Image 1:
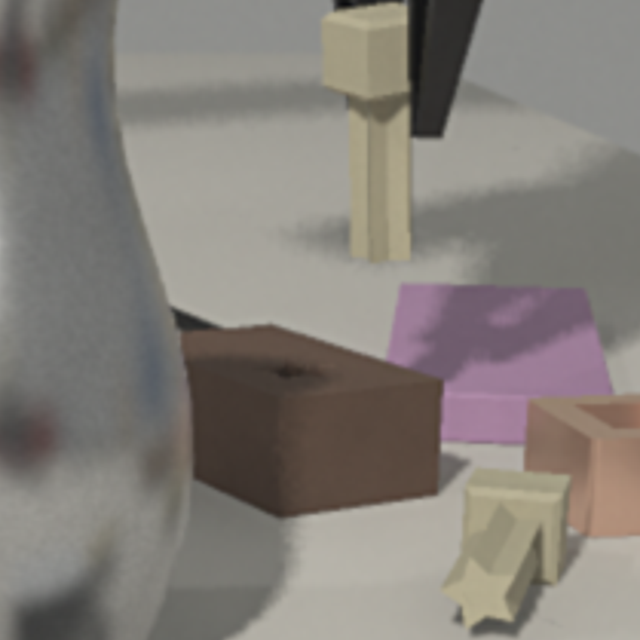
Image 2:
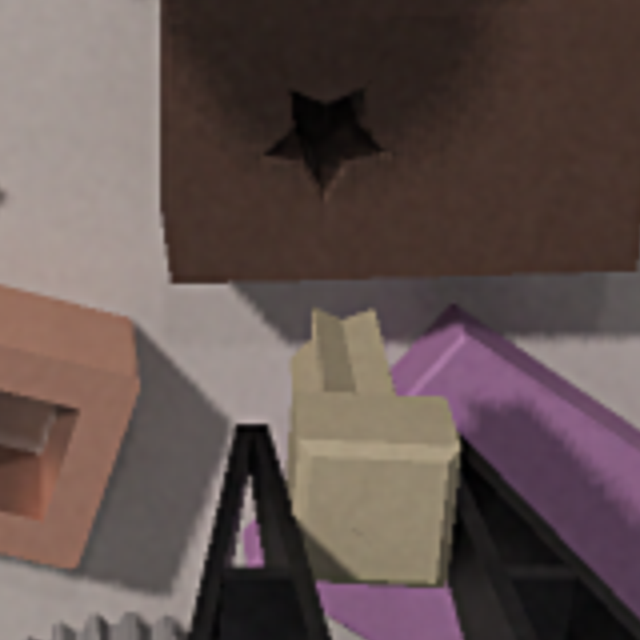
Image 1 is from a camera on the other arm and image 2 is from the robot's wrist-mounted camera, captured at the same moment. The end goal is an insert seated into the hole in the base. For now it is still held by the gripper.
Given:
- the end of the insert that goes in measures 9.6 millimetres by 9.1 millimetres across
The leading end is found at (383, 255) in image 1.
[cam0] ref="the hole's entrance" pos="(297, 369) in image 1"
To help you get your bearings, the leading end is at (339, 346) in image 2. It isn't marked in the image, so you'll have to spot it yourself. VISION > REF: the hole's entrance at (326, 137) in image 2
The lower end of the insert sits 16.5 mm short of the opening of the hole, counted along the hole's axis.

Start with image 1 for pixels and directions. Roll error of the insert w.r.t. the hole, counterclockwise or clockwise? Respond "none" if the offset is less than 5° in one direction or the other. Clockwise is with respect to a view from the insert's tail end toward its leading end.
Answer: none
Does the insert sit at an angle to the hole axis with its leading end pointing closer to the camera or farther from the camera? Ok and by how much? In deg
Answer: Farther, 6°
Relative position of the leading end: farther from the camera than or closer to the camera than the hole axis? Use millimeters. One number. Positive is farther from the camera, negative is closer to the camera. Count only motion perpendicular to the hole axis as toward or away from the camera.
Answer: 8.2
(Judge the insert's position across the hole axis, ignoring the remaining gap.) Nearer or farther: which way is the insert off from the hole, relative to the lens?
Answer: Farther
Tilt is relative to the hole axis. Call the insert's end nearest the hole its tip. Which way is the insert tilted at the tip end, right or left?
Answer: Right
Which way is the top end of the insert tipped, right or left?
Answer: It's tipped left.
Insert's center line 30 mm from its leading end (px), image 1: (382, 61)
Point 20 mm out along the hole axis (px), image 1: (301, 240)
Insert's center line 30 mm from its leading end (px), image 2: (366, 481)
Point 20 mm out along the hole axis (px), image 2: (354, 221)
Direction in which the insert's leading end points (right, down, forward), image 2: [0.09, -0.36, 0.93]
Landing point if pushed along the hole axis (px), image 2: (318, 271)
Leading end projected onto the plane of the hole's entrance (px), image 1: (379, 360)
